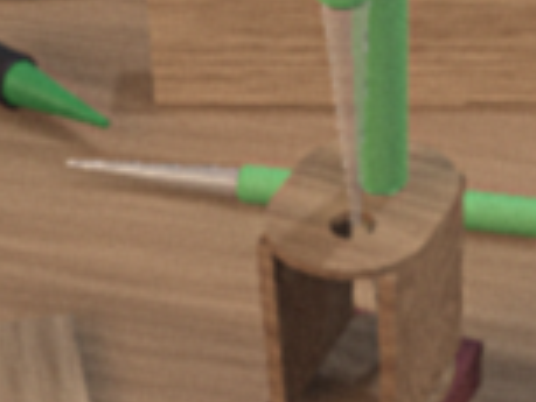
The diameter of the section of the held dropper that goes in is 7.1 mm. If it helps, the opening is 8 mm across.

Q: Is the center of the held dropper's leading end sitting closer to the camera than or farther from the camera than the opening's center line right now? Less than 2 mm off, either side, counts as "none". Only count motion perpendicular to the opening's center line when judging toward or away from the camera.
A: none
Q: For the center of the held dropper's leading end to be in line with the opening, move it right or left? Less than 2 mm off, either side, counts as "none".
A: none
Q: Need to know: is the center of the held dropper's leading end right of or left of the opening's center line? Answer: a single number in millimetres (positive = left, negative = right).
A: -0.6
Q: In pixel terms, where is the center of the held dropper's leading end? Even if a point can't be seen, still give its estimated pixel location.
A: [356, 224]
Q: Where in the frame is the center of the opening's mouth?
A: [352, 224]
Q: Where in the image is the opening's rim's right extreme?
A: [375, 223]
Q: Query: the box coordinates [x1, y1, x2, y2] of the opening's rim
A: [328, 210, 375, 239]
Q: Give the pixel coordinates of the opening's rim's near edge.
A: [352, 239]
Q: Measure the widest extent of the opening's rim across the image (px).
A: 47 px
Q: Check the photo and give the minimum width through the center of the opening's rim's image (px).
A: 29 px
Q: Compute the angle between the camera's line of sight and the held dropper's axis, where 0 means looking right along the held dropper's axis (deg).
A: 52 degrees
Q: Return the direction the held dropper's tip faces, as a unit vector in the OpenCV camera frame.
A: [0.05, 0.67, 0.74]
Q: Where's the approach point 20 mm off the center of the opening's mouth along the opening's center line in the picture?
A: [348, 124]
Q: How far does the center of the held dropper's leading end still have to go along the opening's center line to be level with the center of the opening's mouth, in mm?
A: 0.2 mm
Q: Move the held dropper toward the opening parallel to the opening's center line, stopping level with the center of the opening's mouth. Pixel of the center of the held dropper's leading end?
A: [356, 225]
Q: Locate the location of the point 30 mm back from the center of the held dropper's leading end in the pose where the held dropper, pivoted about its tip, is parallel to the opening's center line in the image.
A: [350, 69]
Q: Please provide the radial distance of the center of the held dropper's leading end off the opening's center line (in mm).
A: 0.7 mm
